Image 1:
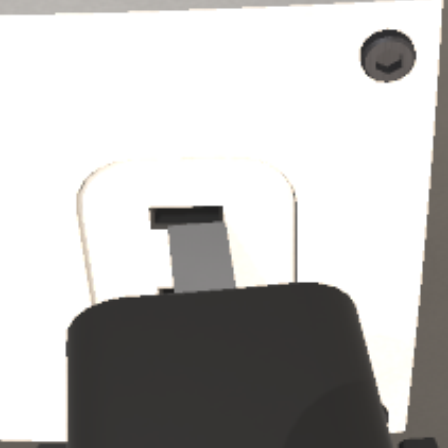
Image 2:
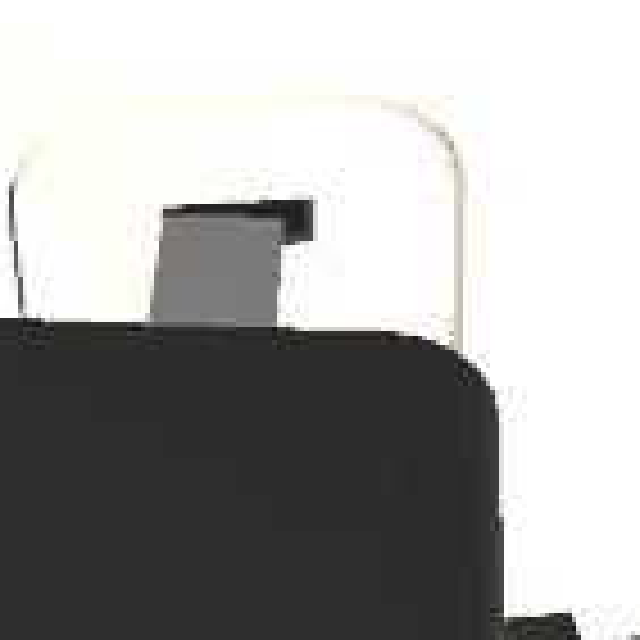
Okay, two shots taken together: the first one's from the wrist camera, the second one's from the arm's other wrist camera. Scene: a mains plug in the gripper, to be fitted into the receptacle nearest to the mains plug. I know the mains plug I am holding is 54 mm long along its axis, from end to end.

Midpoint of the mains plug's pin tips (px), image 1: (198, 266)
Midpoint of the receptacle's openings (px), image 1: (190, 258)
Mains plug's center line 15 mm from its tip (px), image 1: (211, 367)
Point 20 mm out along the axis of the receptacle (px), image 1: (185, 394)
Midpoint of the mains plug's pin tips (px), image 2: (225, 311)
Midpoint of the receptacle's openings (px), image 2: (242, 310)
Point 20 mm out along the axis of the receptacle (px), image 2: (257, 587)
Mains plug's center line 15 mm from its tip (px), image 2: (203, 509)
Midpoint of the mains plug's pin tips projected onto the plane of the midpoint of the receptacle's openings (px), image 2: (225, 303)
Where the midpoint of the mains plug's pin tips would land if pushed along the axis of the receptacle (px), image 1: (198, 262)
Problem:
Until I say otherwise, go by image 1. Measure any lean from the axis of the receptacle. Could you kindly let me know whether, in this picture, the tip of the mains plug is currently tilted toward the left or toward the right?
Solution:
The tip is tilted toward the left.
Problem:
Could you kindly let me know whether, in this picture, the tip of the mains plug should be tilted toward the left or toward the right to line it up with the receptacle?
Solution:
The tip should be tilted toward the right.
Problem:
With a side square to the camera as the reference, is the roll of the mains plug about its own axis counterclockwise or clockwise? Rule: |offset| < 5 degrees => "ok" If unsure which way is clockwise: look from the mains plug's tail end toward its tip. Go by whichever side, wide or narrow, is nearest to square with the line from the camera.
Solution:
ok
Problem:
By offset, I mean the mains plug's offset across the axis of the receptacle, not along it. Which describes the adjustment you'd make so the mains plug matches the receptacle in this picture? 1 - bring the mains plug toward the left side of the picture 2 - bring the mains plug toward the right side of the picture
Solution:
1
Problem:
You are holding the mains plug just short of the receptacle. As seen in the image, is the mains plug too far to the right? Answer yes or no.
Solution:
Yes
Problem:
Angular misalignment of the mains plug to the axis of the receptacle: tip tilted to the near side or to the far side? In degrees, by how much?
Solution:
1 degree to the near side
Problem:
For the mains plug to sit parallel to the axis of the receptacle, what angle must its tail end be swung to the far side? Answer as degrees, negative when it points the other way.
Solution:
-1
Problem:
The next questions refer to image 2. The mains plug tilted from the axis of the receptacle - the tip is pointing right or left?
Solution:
Right
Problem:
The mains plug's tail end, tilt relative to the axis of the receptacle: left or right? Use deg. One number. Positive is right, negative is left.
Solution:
-6
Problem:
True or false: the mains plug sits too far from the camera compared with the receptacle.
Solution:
False
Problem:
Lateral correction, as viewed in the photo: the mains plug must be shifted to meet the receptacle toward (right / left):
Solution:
Right
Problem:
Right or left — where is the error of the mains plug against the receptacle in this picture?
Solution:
Left
